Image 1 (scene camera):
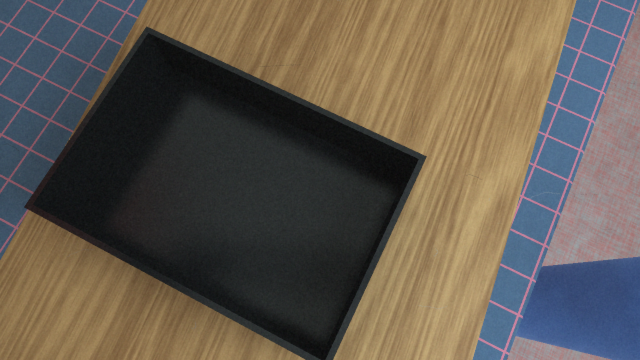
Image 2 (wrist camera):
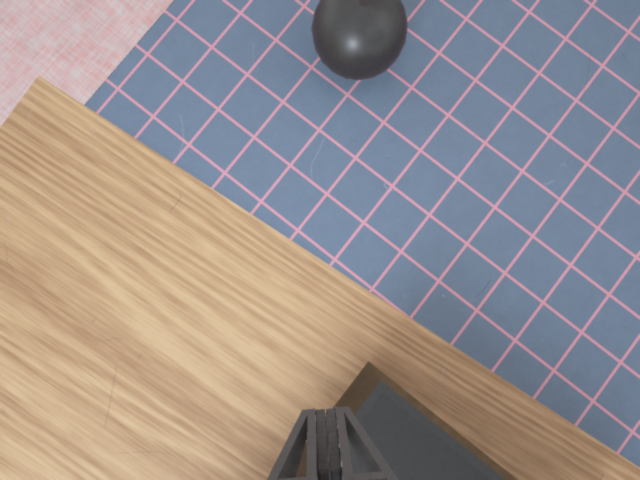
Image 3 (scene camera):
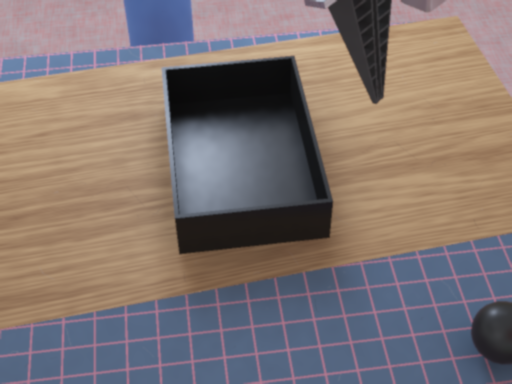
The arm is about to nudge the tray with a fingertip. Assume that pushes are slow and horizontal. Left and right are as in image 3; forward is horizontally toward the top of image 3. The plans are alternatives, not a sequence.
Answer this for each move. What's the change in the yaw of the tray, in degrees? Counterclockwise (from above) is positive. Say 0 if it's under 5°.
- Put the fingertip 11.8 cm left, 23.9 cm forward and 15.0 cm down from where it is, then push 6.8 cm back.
0
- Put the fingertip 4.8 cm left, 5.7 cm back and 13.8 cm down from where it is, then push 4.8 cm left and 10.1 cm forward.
0
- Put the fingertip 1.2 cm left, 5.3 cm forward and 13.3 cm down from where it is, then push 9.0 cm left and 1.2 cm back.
-26
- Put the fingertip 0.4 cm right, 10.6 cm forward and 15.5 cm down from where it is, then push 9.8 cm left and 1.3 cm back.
0
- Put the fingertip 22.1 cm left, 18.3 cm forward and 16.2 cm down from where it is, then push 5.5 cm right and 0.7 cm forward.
-14
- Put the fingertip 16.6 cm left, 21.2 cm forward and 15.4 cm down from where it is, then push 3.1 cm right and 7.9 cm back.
0
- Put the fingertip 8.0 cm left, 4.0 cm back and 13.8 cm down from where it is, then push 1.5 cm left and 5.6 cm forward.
0
